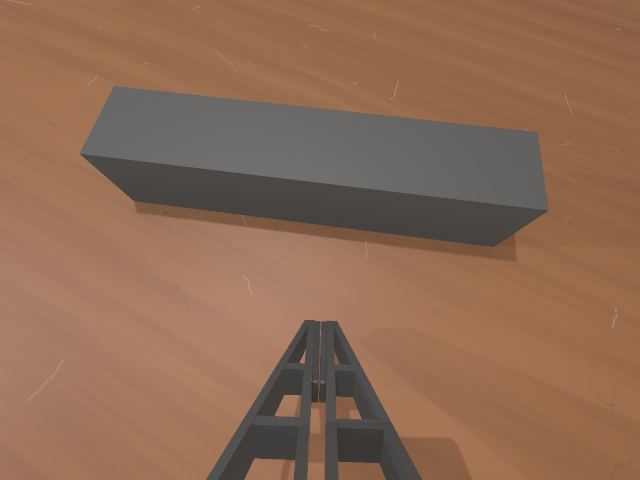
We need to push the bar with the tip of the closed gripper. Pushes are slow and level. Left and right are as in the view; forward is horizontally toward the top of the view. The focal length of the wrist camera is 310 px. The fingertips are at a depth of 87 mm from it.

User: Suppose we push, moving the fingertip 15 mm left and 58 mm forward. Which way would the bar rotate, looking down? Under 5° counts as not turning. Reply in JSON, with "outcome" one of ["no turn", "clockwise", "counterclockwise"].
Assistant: {"outcome": "clockwise"}

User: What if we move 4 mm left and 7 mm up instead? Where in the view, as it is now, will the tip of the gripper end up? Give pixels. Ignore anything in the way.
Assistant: (304, 327)

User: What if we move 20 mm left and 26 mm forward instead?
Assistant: (256, 244)

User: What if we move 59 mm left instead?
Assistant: (109, 329)
